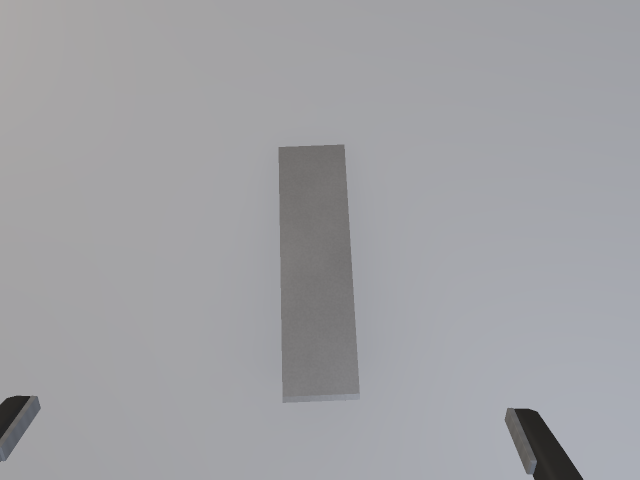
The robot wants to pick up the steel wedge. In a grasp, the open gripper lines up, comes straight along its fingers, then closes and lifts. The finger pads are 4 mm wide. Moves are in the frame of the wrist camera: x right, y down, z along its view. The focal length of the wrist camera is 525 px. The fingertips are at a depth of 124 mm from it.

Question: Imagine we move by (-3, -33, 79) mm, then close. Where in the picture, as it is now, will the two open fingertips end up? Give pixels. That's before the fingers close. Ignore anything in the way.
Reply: (140, 254) and (425, 261)

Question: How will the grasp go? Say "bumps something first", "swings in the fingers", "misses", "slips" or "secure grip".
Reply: secure grip

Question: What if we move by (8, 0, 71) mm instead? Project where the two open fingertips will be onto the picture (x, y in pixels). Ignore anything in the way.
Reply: (162, 341) and (458, 349)

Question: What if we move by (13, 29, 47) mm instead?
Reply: (155, 446) and (493, 455)
